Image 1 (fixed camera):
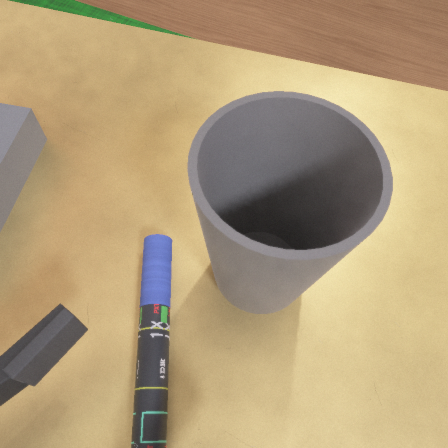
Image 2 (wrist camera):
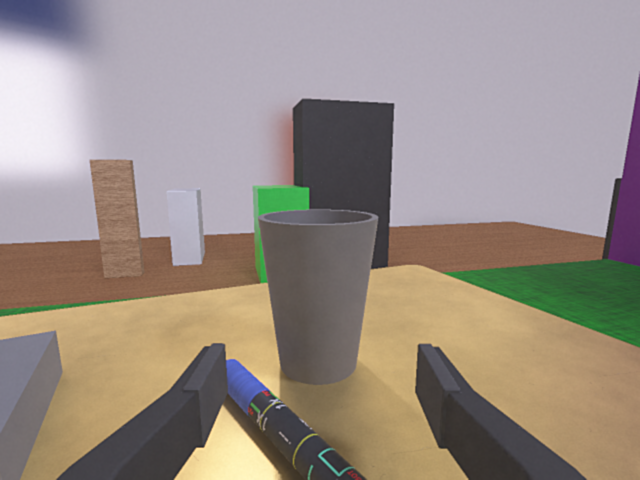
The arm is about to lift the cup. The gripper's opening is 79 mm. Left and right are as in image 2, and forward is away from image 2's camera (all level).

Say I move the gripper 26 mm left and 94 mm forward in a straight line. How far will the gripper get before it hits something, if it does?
About 67 mm
